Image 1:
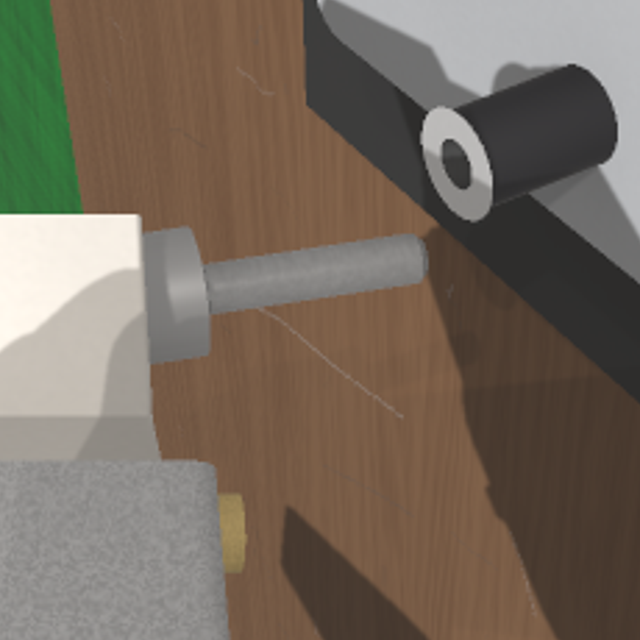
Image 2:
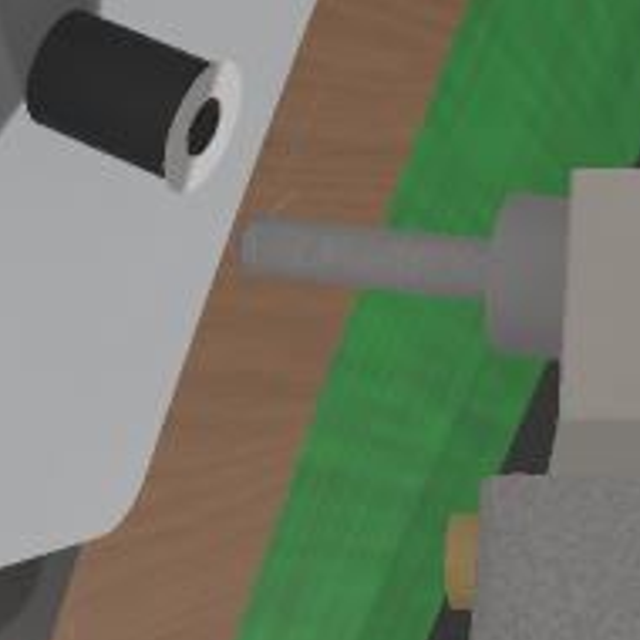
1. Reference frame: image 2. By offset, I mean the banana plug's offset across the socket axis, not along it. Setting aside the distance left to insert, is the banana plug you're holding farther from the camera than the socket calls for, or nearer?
Nearer
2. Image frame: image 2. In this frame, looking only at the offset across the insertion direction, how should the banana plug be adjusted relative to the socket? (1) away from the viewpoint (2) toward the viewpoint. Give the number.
1
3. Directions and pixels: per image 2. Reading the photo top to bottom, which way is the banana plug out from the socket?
Toward the bottom
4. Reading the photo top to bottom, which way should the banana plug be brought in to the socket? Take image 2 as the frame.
Toward the top
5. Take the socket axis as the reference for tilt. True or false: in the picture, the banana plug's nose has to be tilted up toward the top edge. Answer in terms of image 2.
True
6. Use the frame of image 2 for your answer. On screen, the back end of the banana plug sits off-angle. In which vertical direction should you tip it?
Down
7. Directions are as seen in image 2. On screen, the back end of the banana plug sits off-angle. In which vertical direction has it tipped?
Up
